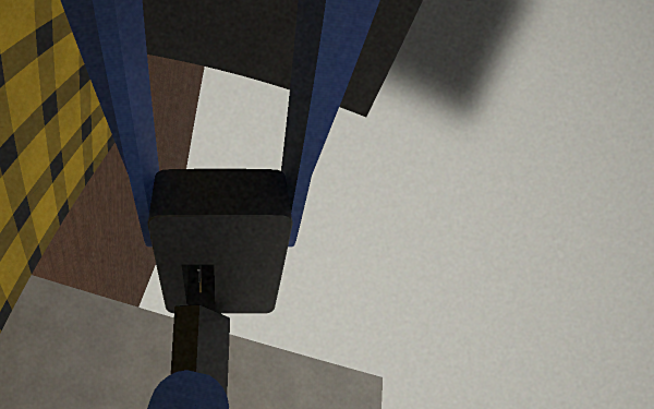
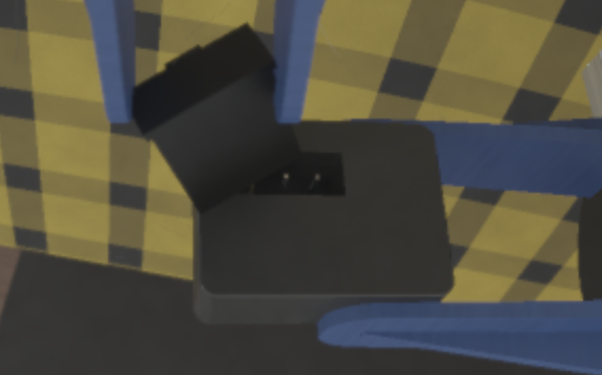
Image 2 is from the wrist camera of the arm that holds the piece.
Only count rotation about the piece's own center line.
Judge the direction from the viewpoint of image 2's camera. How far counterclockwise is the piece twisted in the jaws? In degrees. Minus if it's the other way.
26
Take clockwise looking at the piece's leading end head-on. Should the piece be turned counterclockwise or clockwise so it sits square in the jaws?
counterclockwise
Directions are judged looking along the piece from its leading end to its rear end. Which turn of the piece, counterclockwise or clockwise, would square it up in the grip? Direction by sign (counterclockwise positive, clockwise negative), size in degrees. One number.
26
